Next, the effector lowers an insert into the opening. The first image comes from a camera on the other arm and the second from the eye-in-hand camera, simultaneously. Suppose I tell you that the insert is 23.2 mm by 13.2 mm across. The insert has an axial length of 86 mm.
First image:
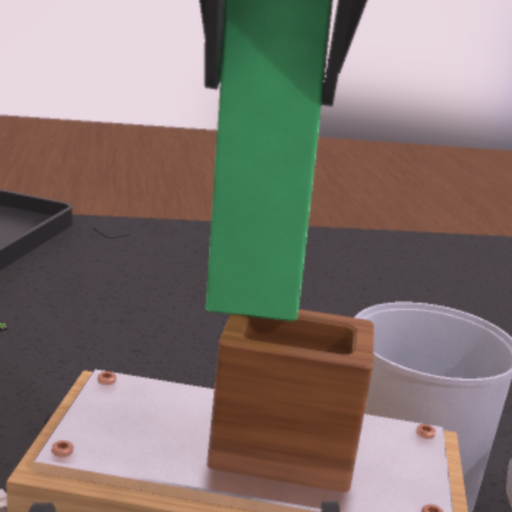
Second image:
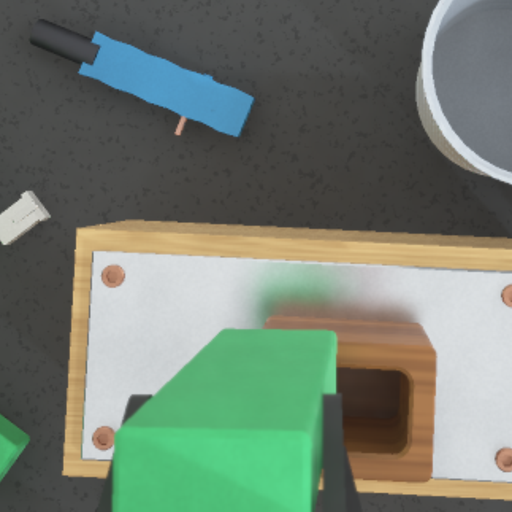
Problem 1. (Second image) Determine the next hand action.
Roll the insert 2° clockwise, as seen from its rear end. Move the insert 12.6 mm right and 9.3 mm down in the image. Then guide it straight in.

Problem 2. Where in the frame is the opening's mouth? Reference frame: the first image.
(300, 331)

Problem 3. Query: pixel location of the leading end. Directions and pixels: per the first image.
(253, 307)

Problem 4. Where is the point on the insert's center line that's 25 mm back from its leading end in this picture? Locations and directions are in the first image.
(261, 215)

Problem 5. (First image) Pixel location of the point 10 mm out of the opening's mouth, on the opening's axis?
(305, 294)

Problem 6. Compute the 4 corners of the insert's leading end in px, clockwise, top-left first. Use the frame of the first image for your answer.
(215, 293), (296, 303), (293, 321), (208, 311)

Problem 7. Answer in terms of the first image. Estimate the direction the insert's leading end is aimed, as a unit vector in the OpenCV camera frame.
[-0.08, 0.91, 0.40]

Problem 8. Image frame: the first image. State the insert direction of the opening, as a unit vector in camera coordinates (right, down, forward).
[-0.11, 0.91, 0.40]

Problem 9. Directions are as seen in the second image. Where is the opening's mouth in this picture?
(341, 410)

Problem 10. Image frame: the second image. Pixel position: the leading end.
(277, 362)

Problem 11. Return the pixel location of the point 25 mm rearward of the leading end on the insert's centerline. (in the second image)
(264, 386)

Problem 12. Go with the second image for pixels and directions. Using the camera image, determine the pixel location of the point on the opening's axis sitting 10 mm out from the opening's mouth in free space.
(341, 421)

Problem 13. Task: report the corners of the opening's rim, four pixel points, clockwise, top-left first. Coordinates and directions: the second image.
(276, 364), (410, 371), (407, 456), (272, 449)

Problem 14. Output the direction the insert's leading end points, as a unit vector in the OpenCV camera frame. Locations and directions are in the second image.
[0.05, 0.05, 1.00]

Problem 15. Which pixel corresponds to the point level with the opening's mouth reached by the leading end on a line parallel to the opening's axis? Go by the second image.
(277, 362)

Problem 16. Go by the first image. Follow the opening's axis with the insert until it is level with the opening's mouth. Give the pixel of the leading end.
(253, 308)
